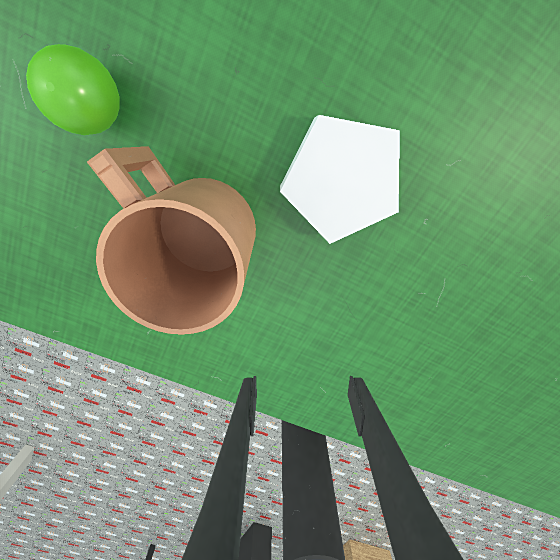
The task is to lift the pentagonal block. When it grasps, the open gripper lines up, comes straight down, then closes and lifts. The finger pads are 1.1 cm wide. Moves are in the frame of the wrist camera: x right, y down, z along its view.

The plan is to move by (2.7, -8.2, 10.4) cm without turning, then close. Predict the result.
A finger hits the pentagonal block on the way in.
